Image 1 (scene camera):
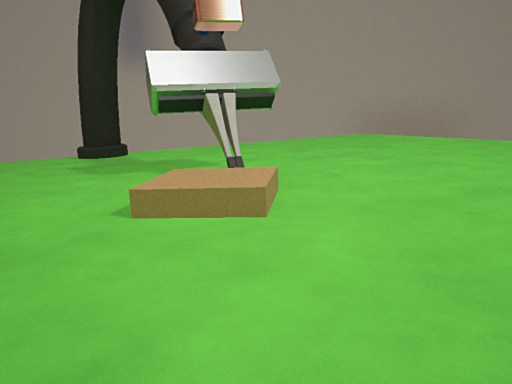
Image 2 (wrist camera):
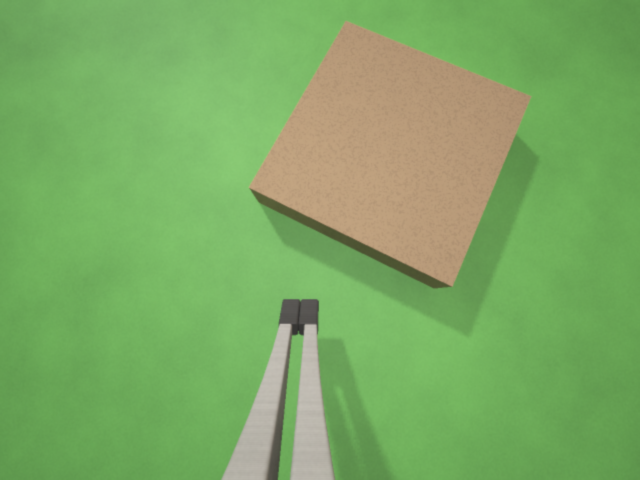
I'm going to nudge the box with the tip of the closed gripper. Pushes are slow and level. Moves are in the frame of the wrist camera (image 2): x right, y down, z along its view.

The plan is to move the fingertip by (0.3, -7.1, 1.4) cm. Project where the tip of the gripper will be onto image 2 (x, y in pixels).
(309, 152)

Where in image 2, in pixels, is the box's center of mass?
(388, 151)

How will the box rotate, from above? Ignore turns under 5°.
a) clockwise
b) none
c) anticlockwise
a
